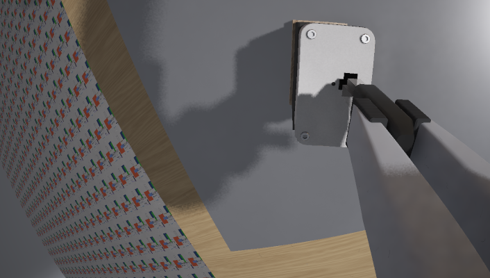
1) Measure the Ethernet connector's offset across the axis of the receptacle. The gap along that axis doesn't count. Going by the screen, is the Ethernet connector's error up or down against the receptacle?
The error is down on the screen.
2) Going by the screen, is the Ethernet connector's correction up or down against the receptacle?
The correction is up on the screen.
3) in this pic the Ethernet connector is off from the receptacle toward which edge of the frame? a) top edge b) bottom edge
b
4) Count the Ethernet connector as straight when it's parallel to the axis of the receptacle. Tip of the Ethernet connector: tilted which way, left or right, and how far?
9° to the left
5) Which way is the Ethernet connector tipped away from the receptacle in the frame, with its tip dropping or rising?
rising
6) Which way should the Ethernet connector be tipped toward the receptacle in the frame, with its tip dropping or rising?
dropping
